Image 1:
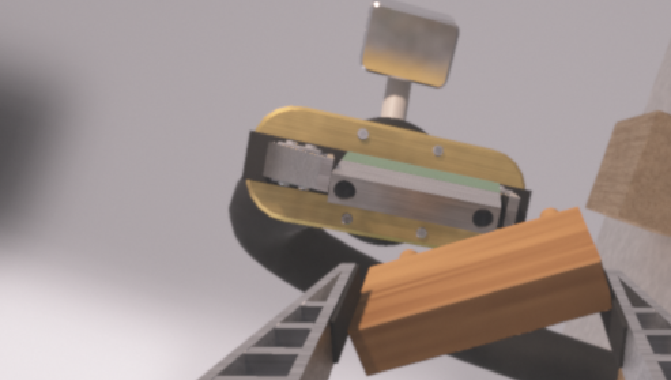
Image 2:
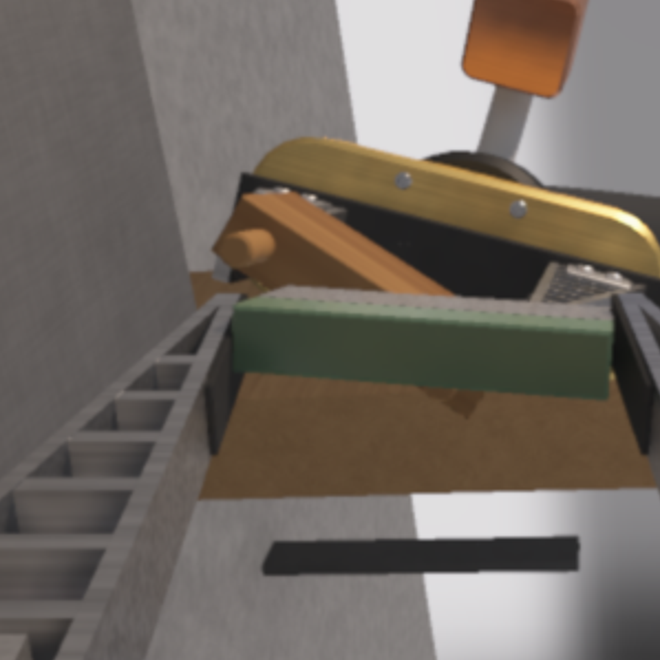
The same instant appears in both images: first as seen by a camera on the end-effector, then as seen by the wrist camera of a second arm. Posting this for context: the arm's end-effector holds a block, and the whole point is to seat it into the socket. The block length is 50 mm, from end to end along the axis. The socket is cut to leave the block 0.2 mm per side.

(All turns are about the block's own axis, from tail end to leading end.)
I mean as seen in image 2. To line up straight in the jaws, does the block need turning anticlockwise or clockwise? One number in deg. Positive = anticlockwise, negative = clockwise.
18

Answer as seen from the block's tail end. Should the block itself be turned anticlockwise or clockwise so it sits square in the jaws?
Clockwise

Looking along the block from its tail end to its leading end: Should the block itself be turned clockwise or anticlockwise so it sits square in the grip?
Clockwise

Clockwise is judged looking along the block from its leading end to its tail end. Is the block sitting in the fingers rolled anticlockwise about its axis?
No
